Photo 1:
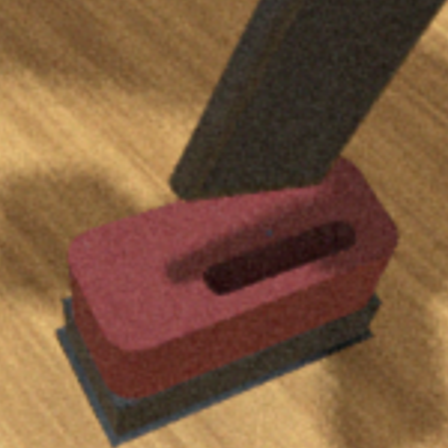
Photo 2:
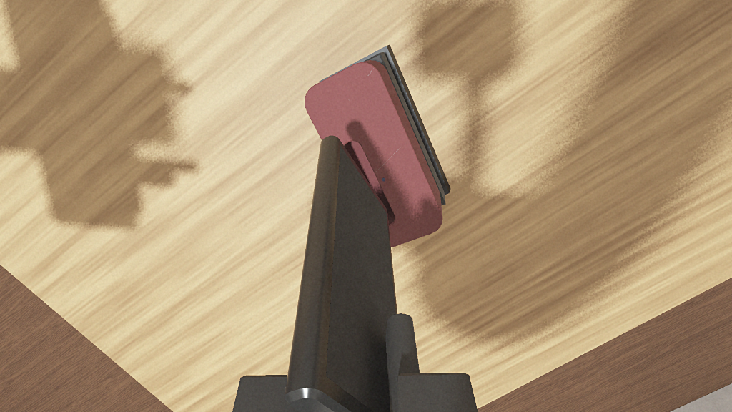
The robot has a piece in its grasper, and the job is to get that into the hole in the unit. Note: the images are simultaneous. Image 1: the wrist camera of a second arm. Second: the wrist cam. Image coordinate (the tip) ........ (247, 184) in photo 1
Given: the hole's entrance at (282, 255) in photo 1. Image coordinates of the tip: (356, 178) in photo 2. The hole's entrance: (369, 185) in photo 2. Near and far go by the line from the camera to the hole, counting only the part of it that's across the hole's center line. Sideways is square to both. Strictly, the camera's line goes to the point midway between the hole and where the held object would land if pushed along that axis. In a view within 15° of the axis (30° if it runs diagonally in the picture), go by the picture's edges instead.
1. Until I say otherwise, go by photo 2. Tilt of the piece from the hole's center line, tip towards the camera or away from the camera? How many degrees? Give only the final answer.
towards, 12°
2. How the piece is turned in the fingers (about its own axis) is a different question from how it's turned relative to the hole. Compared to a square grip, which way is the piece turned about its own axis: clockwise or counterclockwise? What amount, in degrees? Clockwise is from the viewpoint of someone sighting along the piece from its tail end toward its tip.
counterclockwise, 30°
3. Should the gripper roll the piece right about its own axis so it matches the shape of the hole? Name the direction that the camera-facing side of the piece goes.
yes
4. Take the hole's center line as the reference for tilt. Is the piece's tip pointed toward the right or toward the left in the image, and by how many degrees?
Toward the left, 15°
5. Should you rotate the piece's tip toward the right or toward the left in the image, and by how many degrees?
Toward the right, 15°
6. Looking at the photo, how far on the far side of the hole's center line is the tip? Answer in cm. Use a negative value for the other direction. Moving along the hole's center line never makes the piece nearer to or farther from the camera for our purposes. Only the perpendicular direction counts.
-1.4
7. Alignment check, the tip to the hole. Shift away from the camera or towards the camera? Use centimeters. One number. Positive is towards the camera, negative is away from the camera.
-1.4
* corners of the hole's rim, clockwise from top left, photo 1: (198, 269), (345, 216), (362, 242), (214, 298)
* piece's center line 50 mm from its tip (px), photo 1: (337, 36)
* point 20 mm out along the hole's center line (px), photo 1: (294, 218)
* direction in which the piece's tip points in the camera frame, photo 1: [-0.46, 0.54, 0.71]
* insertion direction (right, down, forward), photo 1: [-0.19, 0.43, 0.88]
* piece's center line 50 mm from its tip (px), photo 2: (356, 260)
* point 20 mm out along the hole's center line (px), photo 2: (364, 198)
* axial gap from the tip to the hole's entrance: 3.6 cm
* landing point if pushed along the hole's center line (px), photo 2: (367, 157)
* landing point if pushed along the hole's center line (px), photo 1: (232, 255)
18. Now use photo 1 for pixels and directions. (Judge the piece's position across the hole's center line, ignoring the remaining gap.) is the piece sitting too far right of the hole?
no
